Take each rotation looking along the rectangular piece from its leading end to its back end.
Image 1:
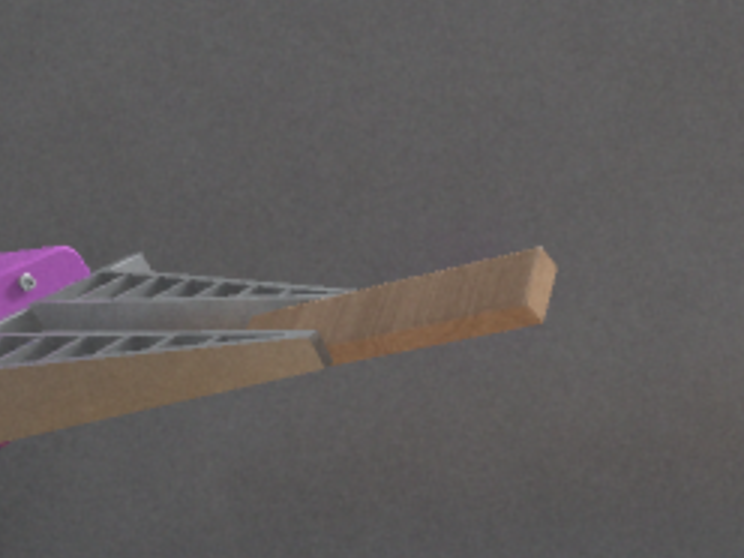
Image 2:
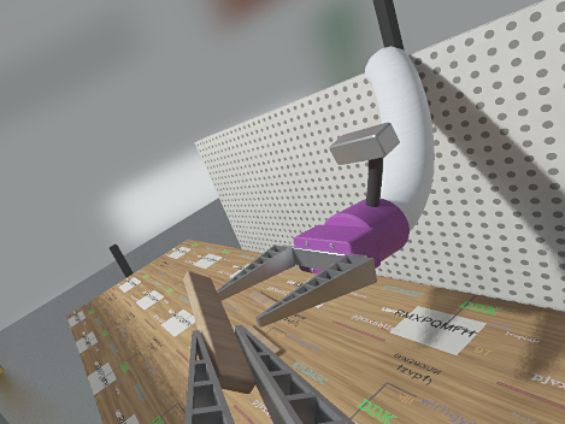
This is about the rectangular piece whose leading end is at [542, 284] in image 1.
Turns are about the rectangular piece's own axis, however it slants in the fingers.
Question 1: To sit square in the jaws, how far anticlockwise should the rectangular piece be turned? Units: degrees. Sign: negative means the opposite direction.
-25

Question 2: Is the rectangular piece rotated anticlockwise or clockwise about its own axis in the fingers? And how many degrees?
anticlockwise, 25°
